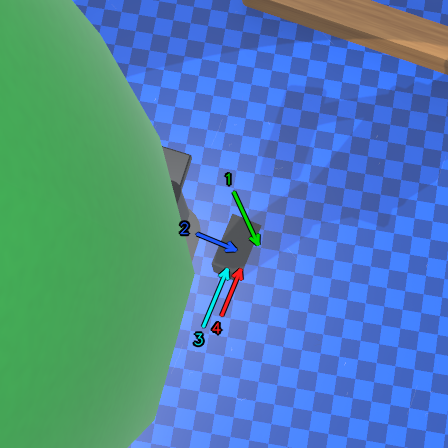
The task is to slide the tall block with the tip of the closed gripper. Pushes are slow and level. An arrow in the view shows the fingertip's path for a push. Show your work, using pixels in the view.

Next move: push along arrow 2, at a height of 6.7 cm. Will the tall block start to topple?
Center of mass: (234, 251)
Path: (197, 234) to (235, 249)
The push is 6.7 cm up, and the edge of the base is 1.0 cm past the center of mass.
Tipping takes table friction over about 0.1, and most tables have more.
Answer: Yes
